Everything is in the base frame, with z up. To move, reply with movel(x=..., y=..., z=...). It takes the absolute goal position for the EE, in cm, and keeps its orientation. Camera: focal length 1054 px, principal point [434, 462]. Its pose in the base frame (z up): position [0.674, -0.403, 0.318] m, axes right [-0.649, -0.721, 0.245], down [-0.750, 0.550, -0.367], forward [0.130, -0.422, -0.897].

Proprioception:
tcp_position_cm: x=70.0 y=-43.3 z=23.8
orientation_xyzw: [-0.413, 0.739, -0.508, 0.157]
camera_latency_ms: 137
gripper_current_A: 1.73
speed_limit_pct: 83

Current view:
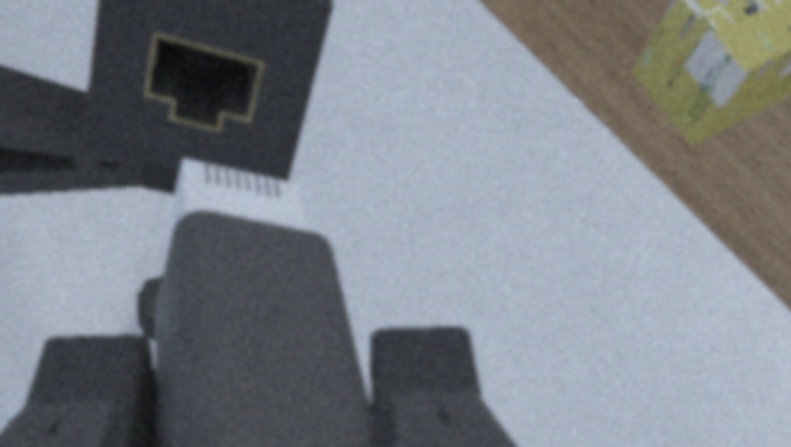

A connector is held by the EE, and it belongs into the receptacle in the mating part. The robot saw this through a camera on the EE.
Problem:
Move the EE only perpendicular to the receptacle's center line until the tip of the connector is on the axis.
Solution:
movel(x=70.3, y=-43.0, z=23.9)
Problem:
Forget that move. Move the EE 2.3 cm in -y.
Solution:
movel(x=70.0, y=-45.6, z=23.8)
